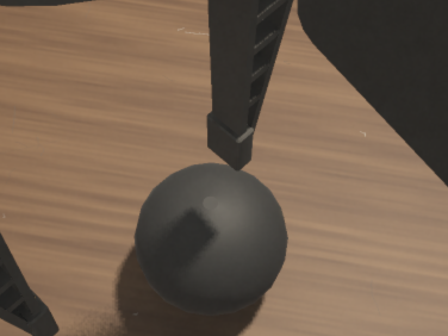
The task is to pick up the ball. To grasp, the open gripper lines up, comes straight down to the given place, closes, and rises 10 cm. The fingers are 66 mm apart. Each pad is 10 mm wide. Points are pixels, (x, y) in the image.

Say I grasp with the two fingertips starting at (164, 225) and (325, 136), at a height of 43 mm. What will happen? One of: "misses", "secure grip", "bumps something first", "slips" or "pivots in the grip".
bumps something first
